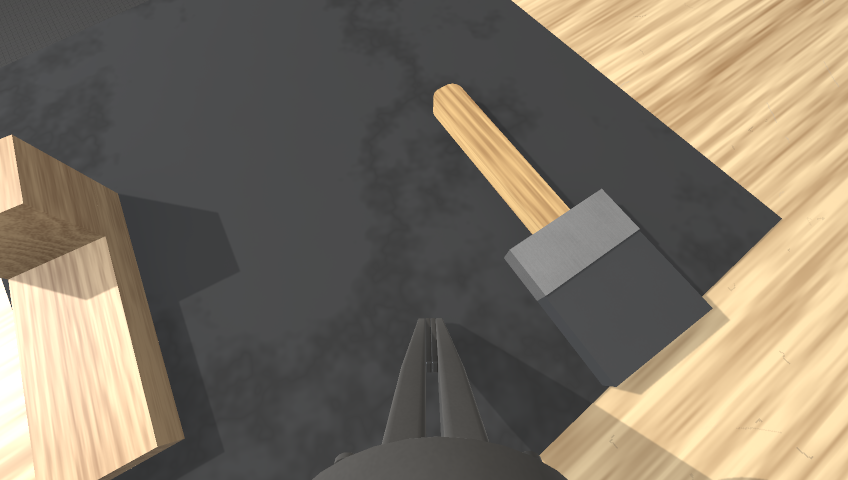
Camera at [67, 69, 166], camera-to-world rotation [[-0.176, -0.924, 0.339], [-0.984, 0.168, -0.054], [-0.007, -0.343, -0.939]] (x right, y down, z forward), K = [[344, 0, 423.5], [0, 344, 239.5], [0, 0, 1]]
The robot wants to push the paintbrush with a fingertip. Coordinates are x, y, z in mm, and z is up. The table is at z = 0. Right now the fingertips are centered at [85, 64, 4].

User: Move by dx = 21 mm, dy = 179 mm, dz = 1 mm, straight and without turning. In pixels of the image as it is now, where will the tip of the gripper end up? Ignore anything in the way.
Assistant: [29, 346]

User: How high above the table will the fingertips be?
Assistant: 6 mm

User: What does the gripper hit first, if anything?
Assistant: The stepped wooden block
